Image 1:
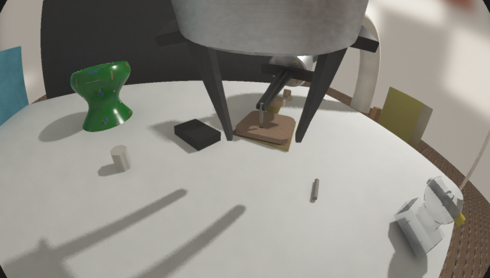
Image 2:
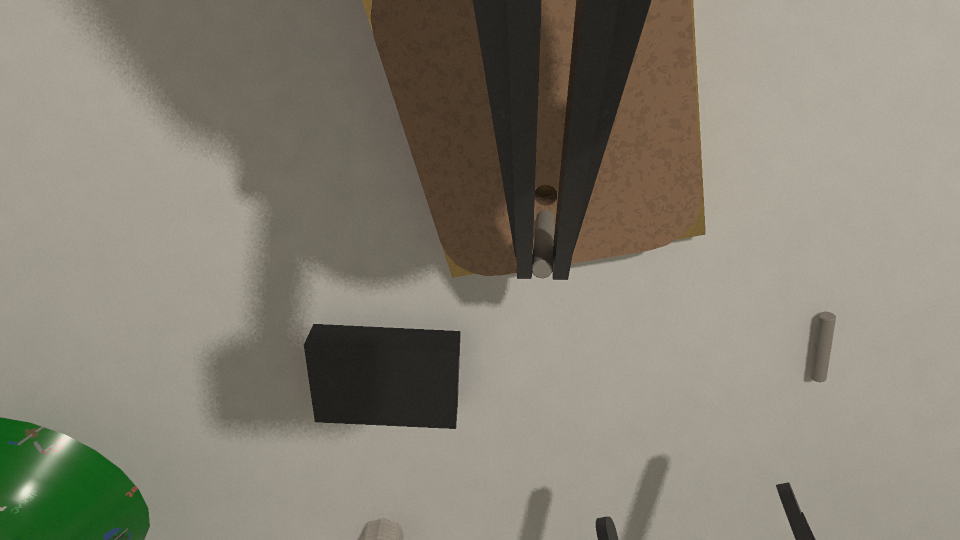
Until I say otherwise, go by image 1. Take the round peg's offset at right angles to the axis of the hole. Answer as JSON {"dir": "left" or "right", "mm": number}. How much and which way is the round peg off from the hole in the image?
{"dir": "left", "mm": 1.5}
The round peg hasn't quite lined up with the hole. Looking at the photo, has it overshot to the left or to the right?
It has overshot to the left.
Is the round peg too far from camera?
No
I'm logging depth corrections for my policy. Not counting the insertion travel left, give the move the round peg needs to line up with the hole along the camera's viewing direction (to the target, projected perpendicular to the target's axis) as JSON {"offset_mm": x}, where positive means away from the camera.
{"offset_mm": 3.0}
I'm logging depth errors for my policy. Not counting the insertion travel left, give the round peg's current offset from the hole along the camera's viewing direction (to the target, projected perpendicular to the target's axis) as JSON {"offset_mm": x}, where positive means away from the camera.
{"offset_mm": -3.0}
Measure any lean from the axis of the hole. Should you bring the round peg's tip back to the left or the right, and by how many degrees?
The left, 2°
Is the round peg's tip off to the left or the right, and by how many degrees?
The right, 2°
